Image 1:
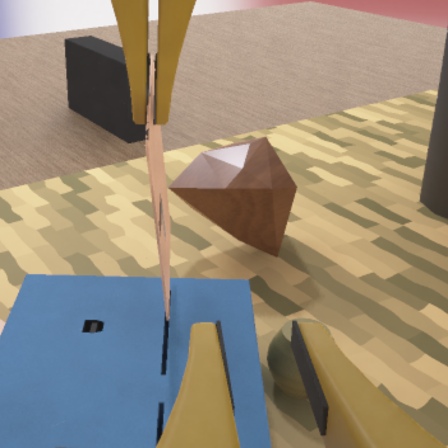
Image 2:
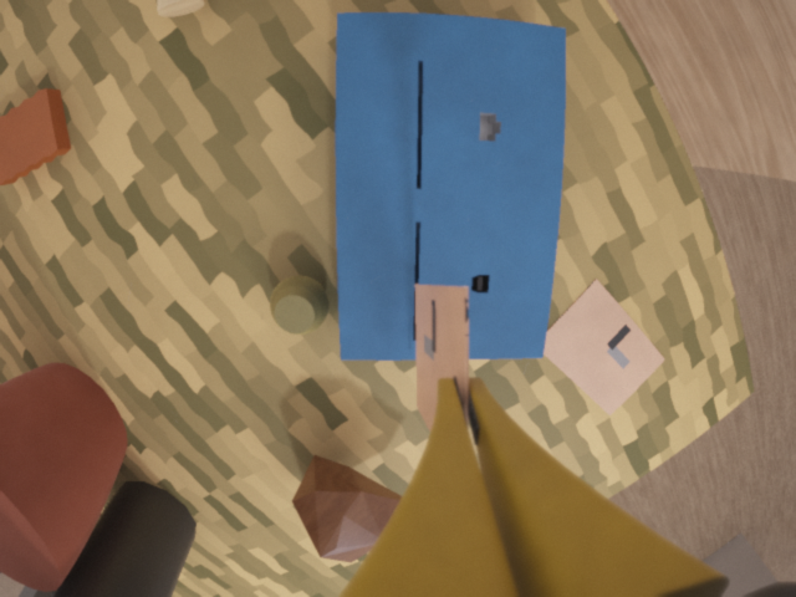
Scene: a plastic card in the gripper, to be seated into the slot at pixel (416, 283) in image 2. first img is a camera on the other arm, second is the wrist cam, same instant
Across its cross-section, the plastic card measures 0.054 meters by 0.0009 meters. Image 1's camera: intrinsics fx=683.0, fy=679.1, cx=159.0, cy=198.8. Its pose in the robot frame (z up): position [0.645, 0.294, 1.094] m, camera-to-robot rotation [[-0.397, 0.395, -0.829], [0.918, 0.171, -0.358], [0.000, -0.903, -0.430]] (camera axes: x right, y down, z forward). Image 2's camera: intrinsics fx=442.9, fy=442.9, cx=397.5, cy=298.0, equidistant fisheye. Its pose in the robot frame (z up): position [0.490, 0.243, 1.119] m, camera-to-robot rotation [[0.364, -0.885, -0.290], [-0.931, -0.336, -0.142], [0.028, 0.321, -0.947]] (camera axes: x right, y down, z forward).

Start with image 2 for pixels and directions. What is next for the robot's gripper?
Swing the plastic card's back end 7.3 deg left and 15.4 deg farther from the camera, pivoting on its leading end. Move the plastic card 5.0 mm right and 24.5 mm closer to the camera. Then guide it straight in.
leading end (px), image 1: (168, 269)
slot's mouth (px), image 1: (166, 328)
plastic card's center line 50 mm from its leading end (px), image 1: (158, 178)
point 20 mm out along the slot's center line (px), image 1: (166, 285)
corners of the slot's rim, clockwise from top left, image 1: (166, 290), (170, 290), (166, 373), (161, 373)
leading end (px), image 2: (417, 346)
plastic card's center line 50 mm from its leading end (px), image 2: (439, 368)
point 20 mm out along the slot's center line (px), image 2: (420, 298)
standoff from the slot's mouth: 11.8 mm
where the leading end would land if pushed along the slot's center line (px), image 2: (415, 335)
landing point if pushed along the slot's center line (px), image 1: (168, 293)
